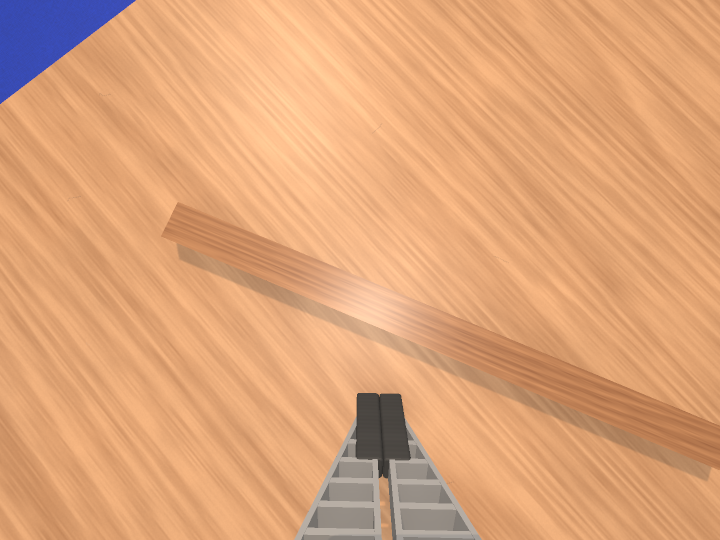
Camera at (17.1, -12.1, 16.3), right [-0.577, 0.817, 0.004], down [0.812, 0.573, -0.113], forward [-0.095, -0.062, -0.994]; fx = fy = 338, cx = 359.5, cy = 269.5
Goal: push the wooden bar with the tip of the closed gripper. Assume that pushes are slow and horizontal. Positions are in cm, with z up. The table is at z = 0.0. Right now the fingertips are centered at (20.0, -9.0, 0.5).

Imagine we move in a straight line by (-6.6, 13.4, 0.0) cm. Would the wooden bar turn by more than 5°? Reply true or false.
false

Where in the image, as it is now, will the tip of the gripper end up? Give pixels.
(709, 455)

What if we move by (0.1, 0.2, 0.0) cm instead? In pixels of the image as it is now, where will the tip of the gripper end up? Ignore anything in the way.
(380, 406)

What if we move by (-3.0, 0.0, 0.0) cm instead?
(415, 346)
